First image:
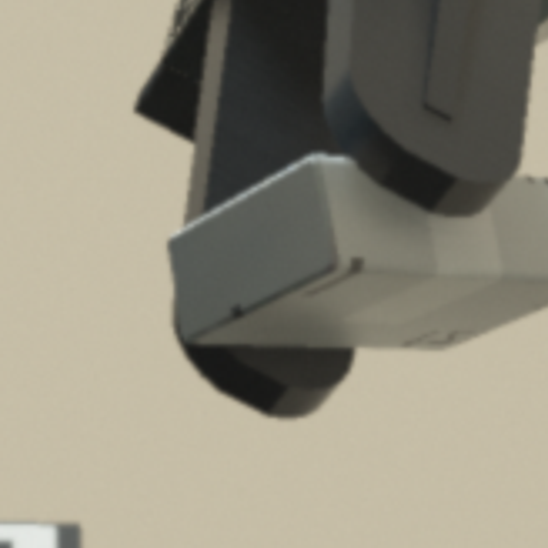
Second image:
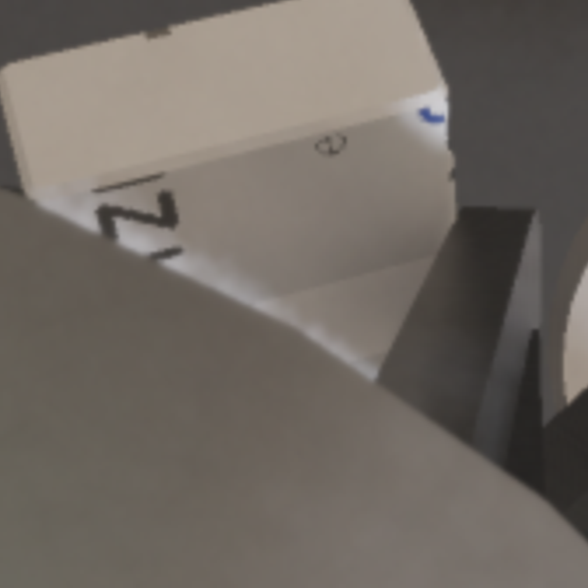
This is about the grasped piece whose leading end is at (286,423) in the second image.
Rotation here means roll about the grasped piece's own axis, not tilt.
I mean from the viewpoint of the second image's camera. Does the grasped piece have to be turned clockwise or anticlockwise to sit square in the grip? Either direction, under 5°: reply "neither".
Clockwise
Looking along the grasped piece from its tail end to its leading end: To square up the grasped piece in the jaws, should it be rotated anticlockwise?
No
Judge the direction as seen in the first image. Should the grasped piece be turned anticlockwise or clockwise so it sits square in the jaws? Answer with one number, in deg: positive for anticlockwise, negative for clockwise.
23
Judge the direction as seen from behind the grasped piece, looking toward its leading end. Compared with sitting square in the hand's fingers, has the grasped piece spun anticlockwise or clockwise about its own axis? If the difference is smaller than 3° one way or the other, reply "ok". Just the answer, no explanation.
Anticlockwise
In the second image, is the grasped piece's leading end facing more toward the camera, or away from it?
Away
